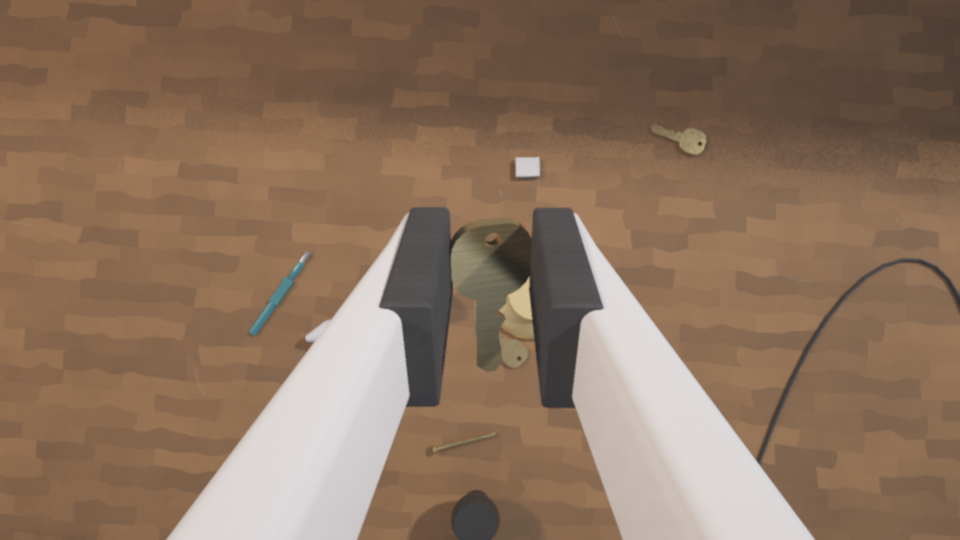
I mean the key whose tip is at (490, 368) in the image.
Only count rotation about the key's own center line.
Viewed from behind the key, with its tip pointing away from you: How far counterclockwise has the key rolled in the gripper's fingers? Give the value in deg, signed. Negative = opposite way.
+15
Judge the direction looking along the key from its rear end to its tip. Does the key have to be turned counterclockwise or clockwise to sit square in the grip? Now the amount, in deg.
15° clockwise
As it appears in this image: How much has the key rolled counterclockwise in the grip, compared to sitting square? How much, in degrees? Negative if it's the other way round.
+15
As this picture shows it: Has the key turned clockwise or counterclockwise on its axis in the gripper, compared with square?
Counterclockwise
